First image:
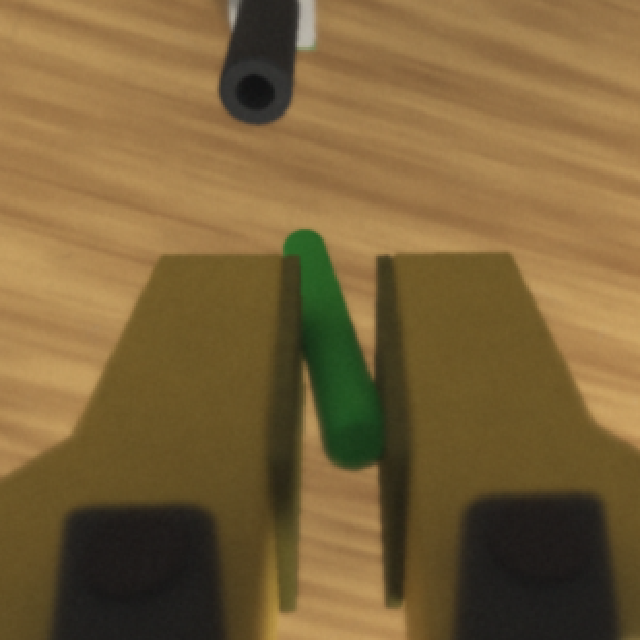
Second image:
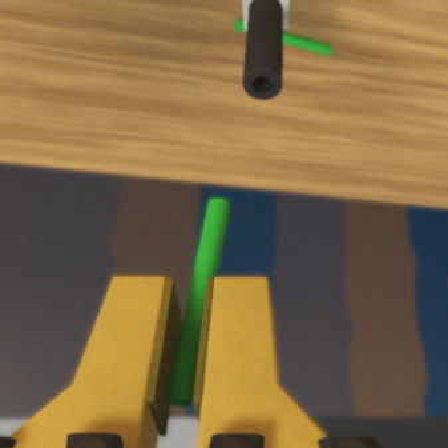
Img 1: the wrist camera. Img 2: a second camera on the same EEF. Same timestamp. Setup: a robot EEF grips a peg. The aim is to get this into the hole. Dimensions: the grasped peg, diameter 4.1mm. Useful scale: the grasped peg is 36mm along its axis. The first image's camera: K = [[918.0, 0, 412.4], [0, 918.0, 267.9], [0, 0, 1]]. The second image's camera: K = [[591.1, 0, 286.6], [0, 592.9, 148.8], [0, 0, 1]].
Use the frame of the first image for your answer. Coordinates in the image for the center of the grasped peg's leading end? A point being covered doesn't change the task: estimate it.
(303, 247)
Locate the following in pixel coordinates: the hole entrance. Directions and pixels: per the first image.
(255, 92)
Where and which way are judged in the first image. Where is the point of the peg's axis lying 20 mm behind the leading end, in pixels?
(327, 334)
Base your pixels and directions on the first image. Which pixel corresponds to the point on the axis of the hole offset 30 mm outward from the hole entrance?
(233, 213)
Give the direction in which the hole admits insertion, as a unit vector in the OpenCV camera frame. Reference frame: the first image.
[-0.07, -0.56, 0.83]
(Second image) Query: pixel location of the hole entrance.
(262, 85)
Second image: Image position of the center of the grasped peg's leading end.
(219, 201)
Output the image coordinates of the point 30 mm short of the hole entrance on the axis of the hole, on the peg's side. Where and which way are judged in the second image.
(258, 179)
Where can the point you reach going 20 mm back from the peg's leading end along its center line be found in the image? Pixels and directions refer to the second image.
(198, 304)
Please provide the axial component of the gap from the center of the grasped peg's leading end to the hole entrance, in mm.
36
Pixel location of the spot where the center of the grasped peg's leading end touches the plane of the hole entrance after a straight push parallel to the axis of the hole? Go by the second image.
(232, 84)
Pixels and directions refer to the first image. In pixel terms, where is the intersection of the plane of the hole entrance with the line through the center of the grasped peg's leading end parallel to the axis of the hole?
(311, 95)
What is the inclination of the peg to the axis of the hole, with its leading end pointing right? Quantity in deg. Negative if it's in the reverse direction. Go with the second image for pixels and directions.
+6
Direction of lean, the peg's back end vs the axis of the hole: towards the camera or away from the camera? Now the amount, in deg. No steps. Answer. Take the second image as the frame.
14° away
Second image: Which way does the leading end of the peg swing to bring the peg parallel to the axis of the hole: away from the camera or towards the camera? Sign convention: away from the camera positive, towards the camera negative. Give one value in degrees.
+14
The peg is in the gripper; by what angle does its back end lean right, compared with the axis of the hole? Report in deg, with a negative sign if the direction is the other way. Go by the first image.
+5
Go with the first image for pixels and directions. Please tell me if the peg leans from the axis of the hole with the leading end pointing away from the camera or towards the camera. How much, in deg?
14° away
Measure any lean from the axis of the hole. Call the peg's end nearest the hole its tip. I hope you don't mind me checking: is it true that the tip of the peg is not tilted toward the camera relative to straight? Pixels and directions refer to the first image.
Yes
